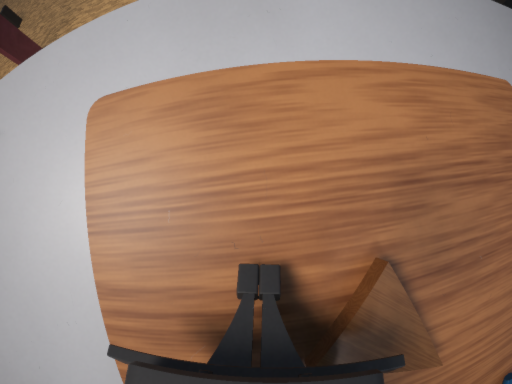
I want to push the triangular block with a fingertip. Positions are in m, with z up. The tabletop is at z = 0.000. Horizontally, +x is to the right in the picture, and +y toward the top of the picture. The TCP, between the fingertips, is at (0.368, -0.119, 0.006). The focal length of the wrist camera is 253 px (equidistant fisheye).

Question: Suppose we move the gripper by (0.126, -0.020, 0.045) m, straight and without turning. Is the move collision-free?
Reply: Yes

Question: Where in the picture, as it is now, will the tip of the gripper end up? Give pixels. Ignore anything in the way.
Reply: (501, 299)

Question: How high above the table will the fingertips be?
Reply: 0.051 m
